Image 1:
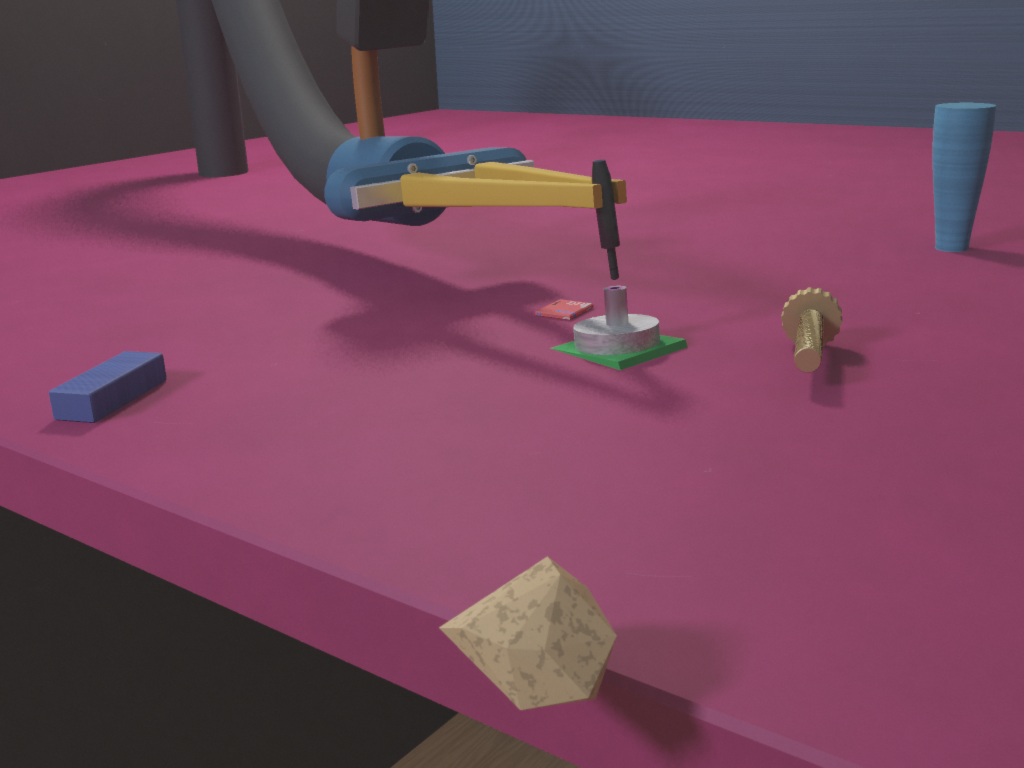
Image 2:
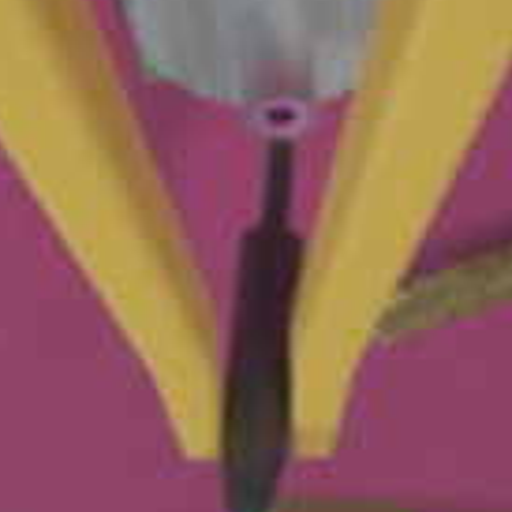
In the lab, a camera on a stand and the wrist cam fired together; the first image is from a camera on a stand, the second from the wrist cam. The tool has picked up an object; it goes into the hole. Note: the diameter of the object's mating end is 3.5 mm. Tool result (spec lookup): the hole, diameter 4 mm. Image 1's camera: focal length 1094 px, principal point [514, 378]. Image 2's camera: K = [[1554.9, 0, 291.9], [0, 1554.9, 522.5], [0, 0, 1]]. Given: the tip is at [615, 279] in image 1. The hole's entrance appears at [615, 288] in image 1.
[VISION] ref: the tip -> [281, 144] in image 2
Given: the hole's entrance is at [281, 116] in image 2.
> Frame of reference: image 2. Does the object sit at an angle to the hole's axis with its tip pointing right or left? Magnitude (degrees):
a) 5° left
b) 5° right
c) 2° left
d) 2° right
b

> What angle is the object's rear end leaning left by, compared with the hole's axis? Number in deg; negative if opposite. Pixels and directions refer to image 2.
+5

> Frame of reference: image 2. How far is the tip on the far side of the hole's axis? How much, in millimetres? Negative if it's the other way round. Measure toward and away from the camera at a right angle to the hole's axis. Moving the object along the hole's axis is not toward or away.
+0.5

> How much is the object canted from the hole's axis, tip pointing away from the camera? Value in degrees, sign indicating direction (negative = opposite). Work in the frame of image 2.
-1

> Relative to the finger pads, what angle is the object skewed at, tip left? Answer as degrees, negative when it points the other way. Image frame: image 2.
-5
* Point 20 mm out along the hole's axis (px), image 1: [611, 240]
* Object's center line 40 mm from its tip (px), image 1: [601, 183]
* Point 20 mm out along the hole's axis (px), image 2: [284, 255]
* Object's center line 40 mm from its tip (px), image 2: [254, 439]
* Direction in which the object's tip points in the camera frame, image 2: [0.08, -0.93, 0.37]
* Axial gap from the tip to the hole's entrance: 3.8 mm
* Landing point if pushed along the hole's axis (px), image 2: [281, 118]
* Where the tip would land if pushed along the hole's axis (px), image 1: [615, 288]

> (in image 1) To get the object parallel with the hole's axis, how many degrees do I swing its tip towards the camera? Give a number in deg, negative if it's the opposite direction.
+4

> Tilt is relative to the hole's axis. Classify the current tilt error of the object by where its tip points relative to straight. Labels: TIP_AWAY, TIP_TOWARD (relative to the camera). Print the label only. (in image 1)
TIP_AWAY
